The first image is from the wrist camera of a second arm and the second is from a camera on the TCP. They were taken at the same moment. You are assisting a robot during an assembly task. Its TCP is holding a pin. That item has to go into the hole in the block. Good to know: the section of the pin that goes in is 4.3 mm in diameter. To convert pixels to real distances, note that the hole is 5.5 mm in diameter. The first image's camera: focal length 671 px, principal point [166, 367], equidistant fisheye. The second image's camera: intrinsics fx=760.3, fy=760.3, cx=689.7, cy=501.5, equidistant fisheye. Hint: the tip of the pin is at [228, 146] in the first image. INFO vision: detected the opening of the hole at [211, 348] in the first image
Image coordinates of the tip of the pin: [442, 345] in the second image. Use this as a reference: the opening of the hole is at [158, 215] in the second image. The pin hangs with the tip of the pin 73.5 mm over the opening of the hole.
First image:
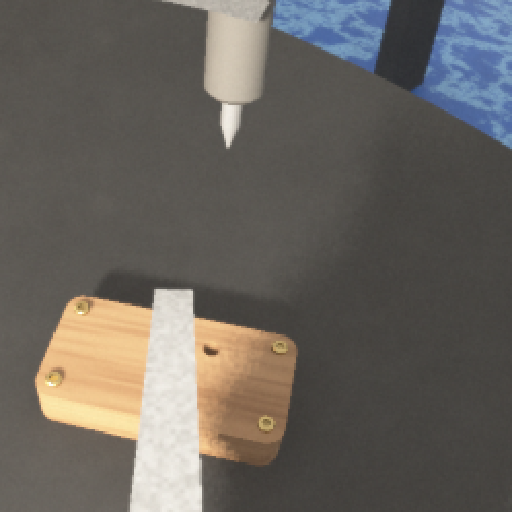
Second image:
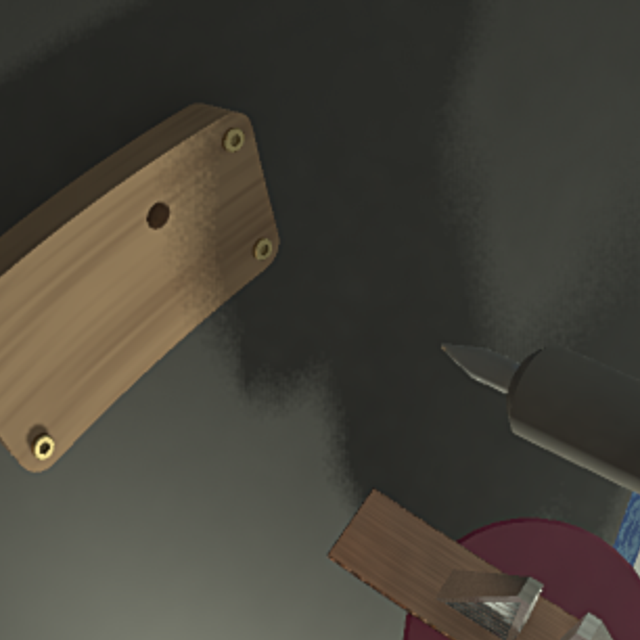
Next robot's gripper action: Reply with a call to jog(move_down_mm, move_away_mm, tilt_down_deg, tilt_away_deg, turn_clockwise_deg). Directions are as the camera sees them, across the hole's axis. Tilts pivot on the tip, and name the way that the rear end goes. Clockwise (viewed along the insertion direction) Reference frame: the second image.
jog(-0.6, 1.1, 0, 0, 0)
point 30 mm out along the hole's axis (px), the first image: [218, 281]
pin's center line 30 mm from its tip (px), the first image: [239, 25]
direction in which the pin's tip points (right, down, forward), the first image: [-0.02, 0.57, 0.82]
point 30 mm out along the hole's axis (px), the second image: [250, 255]
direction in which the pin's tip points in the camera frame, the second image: [-0.89, -0.43, 0.16]
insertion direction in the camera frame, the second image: [-0.89, -0.43, 0.16]
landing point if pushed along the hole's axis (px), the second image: [152, 216]
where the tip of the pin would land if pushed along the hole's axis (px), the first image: [207, 346]
